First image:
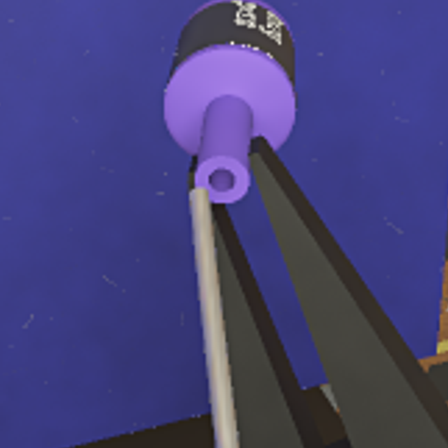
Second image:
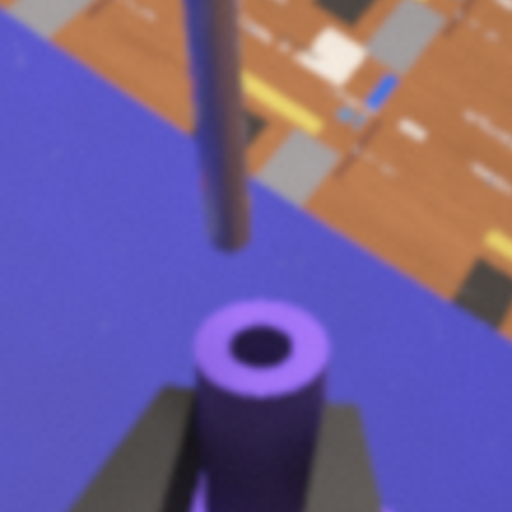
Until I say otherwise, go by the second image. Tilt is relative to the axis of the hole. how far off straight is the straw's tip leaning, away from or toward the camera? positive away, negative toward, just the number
+18.8°
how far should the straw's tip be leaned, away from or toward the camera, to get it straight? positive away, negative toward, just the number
-18.8°
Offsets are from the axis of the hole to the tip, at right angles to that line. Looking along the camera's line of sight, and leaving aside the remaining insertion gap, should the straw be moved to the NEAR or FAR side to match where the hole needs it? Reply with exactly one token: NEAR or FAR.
NEAR
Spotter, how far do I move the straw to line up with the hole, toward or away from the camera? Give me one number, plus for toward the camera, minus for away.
+4.1 mm
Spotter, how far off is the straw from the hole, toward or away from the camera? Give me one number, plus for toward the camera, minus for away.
-4.1 mm
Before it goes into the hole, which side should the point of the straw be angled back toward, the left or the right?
It should be angled back toward the left.
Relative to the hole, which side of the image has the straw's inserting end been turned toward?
Right
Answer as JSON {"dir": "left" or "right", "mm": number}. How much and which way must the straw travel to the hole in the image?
{"dir": "right", "mm": 2.6}
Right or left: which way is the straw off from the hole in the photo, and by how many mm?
Left, 2.6 mm
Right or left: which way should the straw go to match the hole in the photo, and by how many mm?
Right, 2.6 mm
